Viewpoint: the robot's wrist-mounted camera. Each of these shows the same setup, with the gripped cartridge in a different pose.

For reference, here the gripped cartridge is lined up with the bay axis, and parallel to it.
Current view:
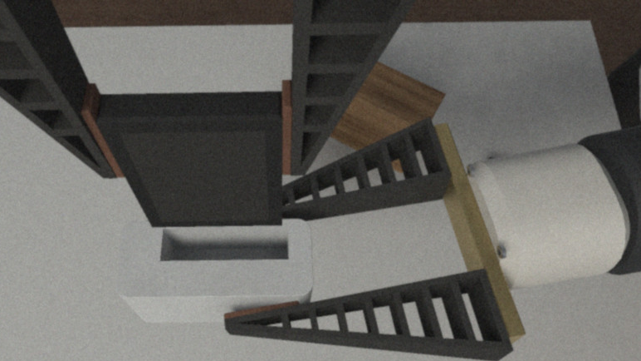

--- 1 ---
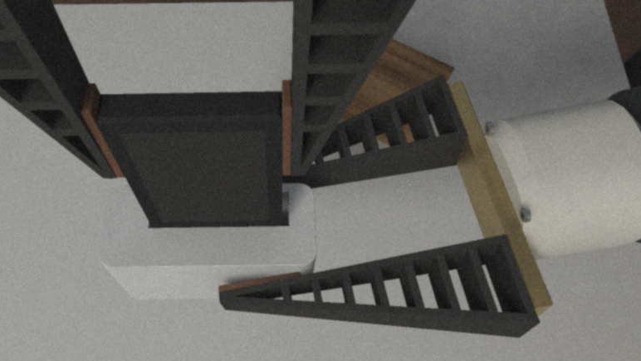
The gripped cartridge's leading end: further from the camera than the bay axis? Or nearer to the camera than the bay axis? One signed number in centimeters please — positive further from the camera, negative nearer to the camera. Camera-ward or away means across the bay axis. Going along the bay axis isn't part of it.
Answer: -0.38
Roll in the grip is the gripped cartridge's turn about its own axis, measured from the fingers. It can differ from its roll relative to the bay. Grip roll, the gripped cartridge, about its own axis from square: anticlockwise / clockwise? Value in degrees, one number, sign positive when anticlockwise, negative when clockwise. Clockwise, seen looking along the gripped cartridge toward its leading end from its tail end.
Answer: 0.0
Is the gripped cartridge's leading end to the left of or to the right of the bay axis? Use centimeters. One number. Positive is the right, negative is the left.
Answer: -0.11
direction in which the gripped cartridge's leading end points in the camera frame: [0.02, 0.43, 0.90]

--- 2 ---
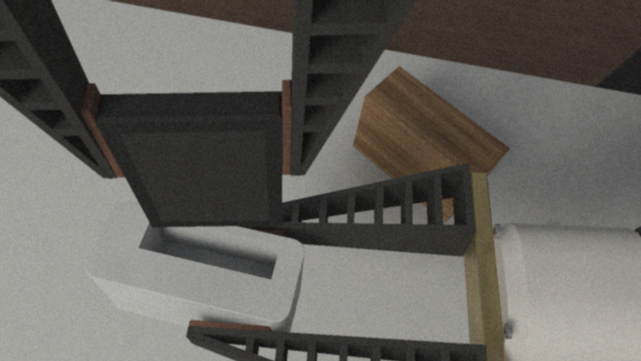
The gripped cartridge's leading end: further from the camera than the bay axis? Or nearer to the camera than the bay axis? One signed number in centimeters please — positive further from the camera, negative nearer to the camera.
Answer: 0.50
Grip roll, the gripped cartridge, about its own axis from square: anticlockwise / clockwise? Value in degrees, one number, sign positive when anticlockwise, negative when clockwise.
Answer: 0.0
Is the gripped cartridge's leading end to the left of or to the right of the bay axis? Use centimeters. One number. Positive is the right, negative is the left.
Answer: 0.54
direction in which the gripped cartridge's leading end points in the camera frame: [0.02, 0.43, 0.90]

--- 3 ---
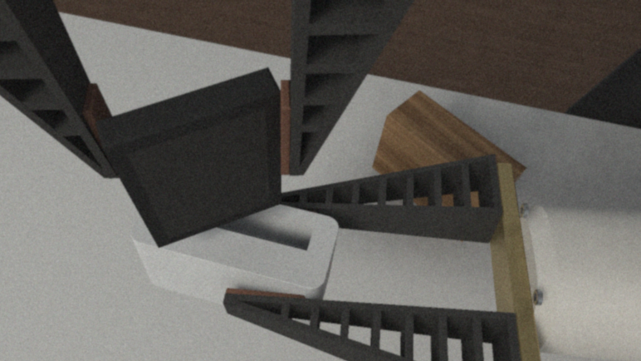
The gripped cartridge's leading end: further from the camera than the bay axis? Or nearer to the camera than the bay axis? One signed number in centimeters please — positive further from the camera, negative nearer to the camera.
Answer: -0.67
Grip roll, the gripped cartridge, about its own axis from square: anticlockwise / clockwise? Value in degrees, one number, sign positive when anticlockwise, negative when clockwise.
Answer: 21.3
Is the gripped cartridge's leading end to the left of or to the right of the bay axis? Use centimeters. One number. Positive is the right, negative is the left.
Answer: -1.09
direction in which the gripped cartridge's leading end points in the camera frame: [0.02, 0.43, 0.90]
